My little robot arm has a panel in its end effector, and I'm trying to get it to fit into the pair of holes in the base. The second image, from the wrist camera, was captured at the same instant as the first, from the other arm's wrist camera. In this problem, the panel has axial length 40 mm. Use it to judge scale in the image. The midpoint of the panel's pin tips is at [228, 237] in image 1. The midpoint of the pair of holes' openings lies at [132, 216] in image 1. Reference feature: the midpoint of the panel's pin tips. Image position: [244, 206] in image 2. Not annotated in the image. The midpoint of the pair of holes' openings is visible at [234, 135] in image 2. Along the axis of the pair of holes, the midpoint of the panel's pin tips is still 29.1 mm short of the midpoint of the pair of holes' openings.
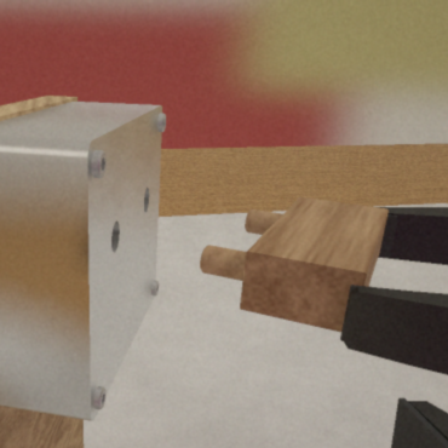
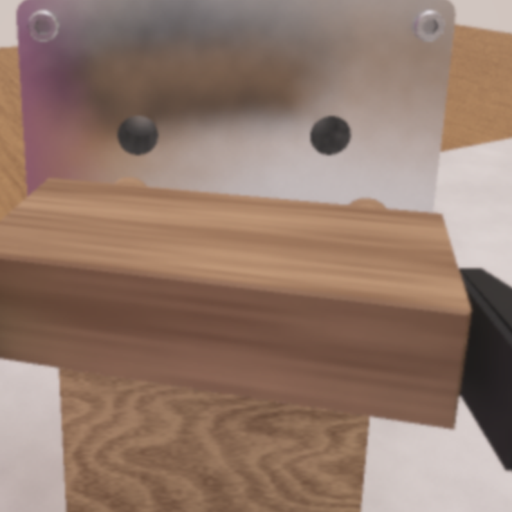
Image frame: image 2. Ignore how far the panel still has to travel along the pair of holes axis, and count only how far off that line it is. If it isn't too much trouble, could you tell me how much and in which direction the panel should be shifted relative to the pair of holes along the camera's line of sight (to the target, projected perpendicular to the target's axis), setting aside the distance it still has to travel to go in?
3.4 mm toward the camera
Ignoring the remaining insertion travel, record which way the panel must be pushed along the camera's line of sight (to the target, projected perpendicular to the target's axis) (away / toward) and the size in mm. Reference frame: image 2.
Toward, 3.4 mm
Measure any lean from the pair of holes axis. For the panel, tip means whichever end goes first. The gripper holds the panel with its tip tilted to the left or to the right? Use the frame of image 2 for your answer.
The tip is tilted to the right.
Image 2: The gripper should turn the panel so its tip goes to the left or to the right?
So the tip goes to the left.
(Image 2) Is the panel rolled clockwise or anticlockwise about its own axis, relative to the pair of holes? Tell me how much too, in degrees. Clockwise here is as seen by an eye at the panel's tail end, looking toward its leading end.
0°
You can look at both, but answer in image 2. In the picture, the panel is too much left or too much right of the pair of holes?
Too much left
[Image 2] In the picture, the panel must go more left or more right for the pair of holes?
More right
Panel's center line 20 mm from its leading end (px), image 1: [296, 249]
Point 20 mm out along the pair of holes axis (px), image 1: [198, 222]
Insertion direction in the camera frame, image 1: [-0.97, -0.11, 0.20]
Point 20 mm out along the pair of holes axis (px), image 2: [243, 168]
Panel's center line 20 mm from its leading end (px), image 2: [225, 259]
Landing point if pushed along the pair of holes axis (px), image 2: [230, 152]
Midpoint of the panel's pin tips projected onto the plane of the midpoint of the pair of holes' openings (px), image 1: [132, 228]
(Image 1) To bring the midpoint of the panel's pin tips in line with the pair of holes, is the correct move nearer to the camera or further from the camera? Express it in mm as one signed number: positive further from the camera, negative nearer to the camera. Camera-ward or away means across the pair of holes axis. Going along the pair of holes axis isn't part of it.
-0.5
